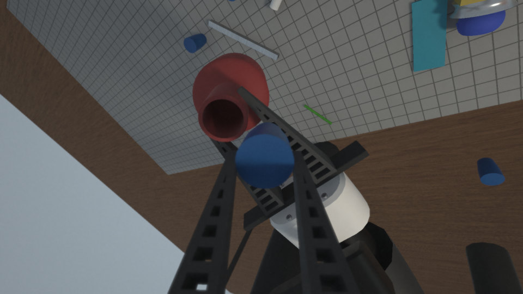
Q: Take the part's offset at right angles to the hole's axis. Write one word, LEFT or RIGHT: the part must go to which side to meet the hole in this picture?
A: LEFT
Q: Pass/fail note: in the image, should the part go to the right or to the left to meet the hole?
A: To the left
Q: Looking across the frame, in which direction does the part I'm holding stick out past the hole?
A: To the right.
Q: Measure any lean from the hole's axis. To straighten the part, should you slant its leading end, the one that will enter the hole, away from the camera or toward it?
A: toward
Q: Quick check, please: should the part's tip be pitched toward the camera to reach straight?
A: Yes
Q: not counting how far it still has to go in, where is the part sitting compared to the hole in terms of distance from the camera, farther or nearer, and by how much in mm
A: farther, 5.5 mm
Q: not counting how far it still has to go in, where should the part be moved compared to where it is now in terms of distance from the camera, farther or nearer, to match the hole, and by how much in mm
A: nearer, 5.5 mm
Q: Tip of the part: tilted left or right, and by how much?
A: Right by 6°
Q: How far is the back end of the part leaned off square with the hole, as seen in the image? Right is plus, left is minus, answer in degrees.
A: -6°
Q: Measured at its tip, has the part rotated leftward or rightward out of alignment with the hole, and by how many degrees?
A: Rightward, 6°
